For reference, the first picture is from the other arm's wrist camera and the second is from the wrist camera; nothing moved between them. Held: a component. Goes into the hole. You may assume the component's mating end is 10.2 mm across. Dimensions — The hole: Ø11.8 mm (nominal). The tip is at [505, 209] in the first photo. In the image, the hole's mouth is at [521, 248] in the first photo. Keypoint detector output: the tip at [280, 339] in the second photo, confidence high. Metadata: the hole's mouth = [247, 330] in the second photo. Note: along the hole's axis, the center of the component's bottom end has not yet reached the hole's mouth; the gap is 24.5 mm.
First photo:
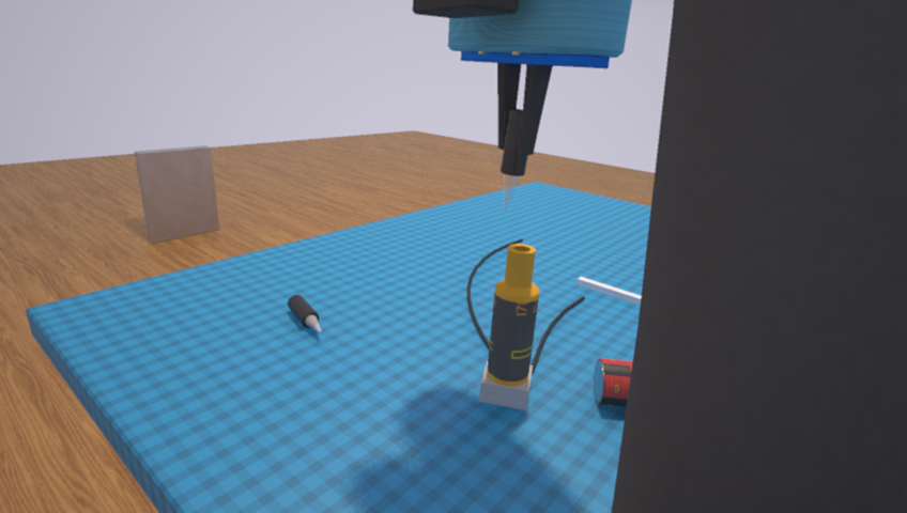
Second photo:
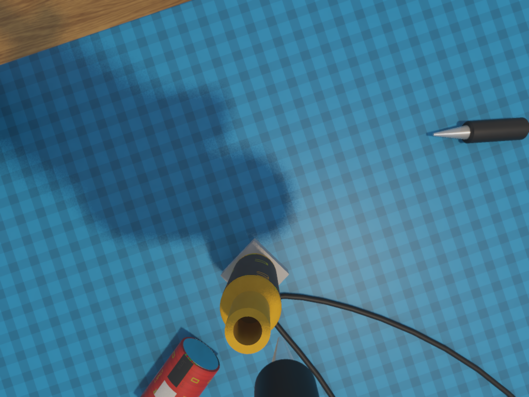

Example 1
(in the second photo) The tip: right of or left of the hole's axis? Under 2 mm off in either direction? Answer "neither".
right
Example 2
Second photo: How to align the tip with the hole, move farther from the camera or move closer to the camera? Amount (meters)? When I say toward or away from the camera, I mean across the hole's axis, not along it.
farther, 0.007 m
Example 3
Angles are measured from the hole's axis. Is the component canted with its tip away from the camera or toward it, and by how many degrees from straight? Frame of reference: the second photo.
Tip toward the camera, 5°
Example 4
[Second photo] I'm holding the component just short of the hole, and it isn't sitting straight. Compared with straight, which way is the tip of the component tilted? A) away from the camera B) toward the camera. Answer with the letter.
B
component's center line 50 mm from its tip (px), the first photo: [519, 133]
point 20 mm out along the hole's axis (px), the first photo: [525, 220]
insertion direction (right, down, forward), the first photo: [-0.06, 0.93, 0.35]
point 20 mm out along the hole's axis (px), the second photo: [244, 353]
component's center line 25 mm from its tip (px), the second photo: [285, 388]
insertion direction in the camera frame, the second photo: [0.00, 0.00, 1.00]
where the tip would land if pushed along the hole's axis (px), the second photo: [277, 313]
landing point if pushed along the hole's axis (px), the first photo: [502, 244]
